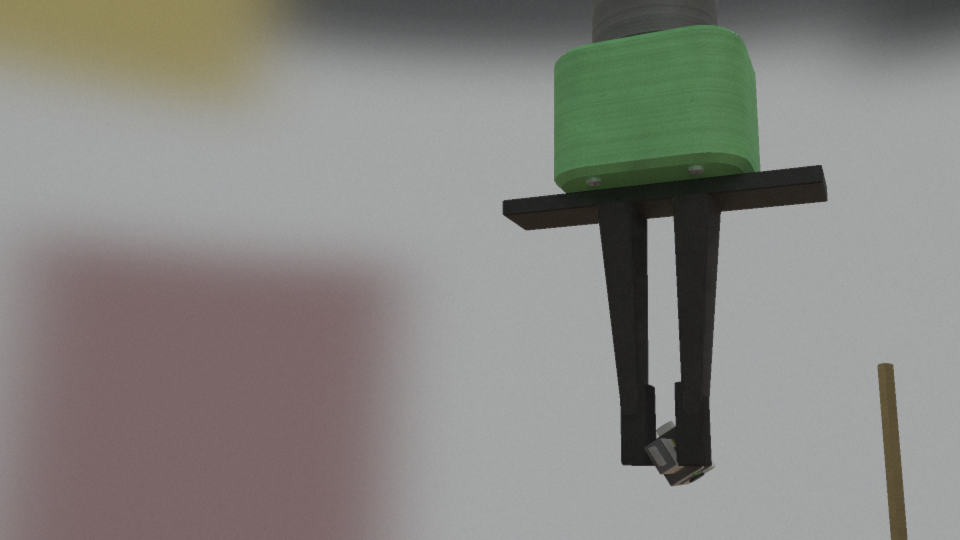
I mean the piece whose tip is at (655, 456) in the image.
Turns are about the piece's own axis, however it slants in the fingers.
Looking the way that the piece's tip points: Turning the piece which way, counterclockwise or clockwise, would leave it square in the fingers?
Counterclockwise

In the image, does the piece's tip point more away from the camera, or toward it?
Toward
